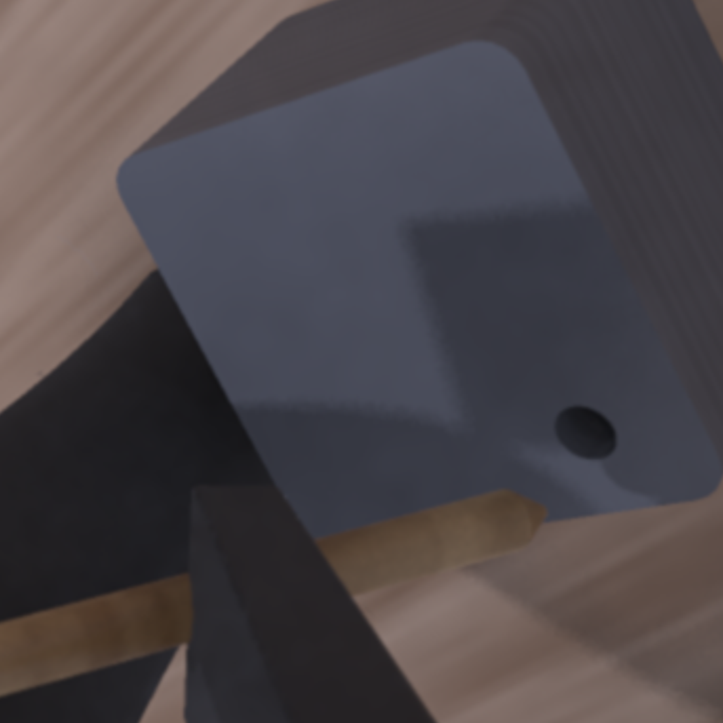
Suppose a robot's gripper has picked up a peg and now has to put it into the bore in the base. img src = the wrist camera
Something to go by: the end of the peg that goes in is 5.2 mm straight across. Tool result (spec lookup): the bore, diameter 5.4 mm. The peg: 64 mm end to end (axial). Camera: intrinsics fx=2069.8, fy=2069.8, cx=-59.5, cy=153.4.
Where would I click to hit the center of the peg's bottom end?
[543, 510]

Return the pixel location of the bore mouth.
[585, 433]

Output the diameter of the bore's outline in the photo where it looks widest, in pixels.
66 px

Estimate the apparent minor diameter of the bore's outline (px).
49 px

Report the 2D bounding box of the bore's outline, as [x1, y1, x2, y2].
[554, 406, 617, 459]

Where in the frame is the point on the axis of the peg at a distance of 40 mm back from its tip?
[115, 627]

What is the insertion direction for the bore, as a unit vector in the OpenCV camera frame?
[0.56, -0.44, 0.71]

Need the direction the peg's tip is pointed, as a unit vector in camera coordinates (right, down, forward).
[0.93, -0.17, 0.33]

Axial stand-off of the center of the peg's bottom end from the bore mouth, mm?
8.2 mm

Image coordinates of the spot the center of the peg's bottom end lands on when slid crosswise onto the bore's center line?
[552, 485]

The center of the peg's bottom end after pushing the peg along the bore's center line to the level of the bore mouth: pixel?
[576, 458]

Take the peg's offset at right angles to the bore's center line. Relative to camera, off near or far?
Far

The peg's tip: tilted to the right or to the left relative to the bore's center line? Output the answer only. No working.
right

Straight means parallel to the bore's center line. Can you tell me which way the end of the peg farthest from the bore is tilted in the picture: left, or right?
Left

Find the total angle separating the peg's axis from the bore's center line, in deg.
35 degrees
